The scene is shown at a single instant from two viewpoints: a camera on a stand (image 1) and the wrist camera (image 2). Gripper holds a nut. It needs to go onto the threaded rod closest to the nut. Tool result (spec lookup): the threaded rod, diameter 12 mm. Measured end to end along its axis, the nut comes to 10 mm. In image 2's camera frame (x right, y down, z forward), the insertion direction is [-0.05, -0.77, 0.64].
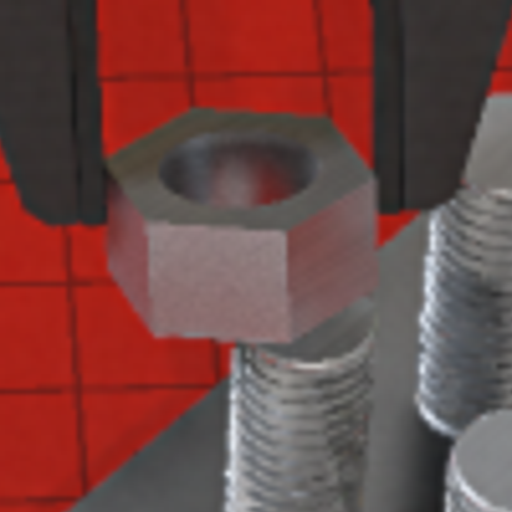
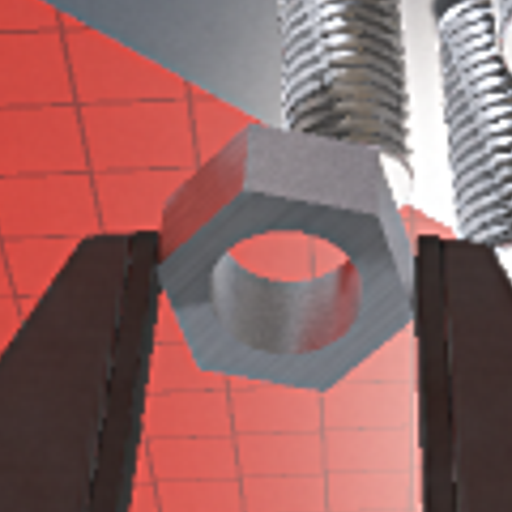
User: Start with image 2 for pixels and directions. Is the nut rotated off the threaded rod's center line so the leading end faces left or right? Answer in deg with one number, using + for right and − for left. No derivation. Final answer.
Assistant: 2
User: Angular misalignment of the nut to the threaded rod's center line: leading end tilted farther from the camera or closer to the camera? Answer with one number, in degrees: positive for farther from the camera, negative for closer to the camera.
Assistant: 19
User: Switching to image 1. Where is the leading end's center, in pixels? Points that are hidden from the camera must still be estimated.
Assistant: (241, 281)
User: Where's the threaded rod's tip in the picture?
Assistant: (308, 312)
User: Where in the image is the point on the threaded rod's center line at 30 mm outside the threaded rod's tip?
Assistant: (328, 49)
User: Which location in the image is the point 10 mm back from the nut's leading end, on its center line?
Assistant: (238, 170)
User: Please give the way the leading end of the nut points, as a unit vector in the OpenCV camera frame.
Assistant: [0.02, 0.79, 0.61]
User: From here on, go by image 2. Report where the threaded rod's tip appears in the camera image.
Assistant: (350, 188)
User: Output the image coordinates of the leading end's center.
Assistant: (289, 222)
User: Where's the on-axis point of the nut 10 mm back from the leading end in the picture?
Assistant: (285, 292)
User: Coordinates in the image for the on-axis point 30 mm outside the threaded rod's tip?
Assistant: (368, 493)
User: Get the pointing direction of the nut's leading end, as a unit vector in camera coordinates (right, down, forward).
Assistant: [0.01, -0.52, 0.85]
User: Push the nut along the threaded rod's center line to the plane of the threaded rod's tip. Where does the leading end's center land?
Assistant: (288, 189)
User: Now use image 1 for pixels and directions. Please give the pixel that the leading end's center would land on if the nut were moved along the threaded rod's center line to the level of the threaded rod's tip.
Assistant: (240, 311)
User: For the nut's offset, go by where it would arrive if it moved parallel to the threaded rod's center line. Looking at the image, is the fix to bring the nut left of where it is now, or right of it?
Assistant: The fix is to bring it right.
